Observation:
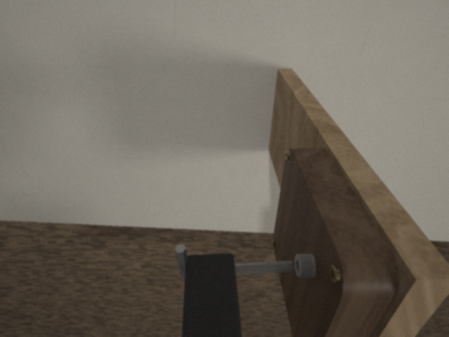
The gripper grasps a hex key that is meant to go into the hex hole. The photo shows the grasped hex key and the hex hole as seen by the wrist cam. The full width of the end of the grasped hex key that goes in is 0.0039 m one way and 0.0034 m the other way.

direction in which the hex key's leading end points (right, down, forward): [1.00, -0.04, 0.02]
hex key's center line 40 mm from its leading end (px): (187, 271)
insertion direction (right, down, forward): [1.00, -0.01, 0.03]
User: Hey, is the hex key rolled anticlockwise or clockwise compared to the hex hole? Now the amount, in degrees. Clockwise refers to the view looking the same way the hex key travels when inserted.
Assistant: Unclear from this view: somewhere between 27° clockwise and 17° anticlockwise. I'd look again from closer, or from another side.
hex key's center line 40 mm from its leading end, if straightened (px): (187, 268)
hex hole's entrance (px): (297, 265)
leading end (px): (293, 266)
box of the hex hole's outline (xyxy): [295, 259, 298, 271]
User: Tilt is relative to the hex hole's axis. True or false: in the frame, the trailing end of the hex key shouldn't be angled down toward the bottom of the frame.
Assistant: True
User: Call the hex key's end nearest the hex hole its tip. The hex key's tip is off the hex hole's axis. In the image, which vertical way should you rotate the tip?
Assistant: Down
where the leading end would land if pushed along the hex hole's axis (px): (297, 265)
